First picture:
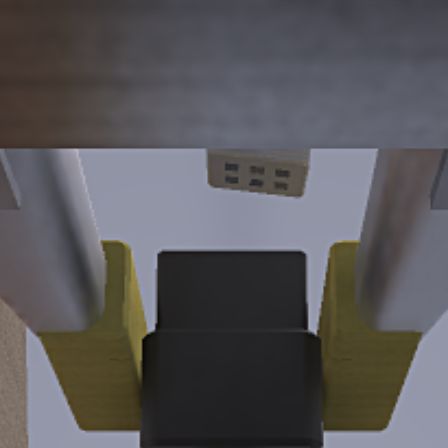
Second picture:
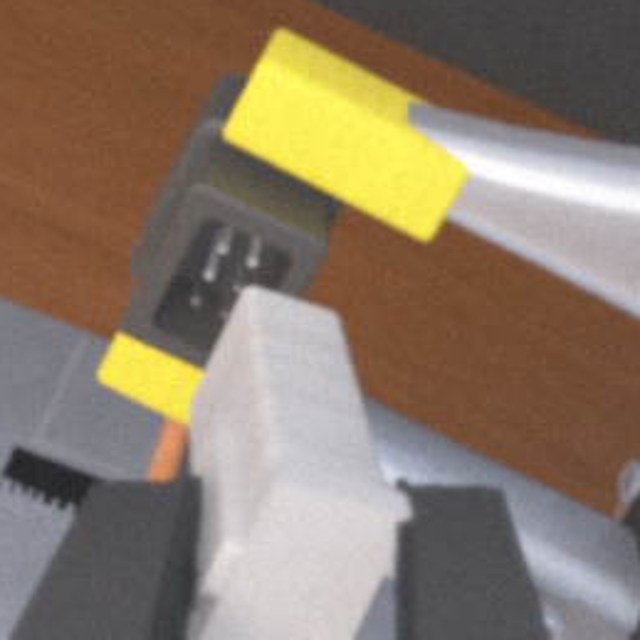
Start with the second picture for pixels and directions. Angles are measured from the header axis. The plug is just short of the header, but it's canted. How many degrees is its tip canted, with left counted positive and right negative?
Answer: +11°
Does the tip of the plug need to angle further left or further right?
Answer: Further right
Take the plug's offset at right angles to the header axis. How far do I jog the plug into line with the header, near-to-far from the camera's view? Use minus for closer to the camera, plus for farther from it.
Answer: +2 mm
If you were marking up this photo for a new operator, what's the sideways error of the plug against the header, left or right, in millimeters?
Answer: Right, 5 mm
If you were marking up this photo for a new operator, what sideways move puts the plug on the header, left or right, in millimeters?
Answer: Left, 5 mm
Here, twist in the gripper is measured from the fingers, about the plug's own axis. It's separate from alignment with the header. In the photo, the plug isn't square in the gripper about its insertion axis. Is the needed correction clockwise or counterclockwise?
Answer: Counterclockwise
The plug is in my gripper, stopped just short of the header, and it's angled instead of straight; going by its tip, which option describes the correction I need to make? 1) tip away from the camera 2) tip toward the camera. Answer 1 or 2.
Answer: 2
